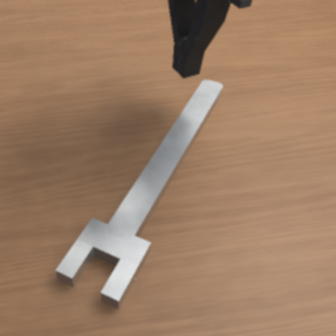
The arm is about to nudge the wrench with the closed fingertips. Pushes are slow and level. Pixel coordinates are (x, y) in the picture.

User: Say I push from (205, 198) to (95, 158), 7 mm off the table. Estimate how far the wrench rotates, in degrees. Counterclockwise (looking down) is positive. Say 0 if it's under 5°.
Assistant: -29
